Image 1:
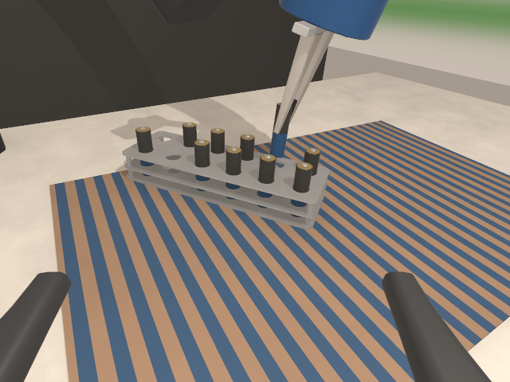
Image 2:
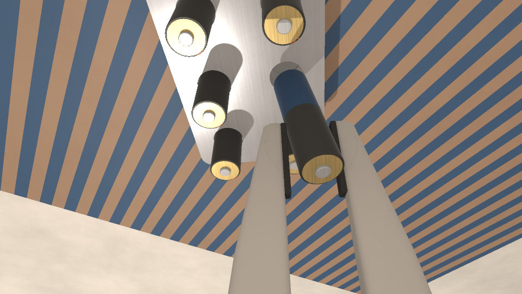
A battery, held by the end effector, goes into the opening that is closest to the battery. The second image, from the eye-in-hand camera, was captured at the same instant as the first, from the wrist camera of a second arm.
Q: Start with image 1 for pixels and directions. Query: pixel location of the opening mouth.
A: (277, 164)
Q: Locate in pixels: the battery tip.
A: (276, 155)
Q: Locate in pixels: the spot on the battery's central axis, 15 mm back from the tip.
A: (278, 141)
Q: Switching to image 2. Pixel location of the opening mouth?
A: (286, 77)
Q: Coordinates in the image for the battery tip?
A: (290, 84)
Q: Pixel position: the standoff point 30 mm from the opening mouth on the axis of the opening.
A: (291, 118)
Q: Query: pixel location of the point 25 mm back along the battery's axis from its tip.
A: (303, 120)
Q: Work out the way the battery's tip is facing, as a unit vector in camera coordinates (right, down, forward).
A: [-0.14, -0.67, 0.73]
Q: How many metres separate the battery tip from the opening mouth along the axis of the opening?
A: 0.009 m
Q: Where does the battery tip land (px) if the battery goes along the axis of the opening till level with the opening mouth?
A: (288, 73)
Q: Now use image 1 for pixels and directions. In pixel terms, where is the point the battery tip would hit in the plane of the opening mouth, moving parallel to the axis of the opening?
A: (275, 163)
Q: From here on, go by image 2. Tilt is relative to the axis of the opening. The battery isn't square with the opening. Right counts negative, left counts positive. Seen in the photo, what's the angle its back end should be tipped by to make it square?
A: 7°
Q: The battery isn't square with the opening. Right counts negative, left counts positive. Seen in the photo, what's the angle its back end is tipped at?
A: -7°
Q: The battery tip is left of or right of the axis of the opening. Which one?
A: right
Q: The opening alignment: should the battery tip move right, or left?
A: left
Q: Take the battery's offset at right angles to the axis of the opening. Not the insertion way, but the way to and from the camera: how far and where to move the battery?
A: 2 mm farther from the camera
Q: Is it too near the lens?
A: Yes
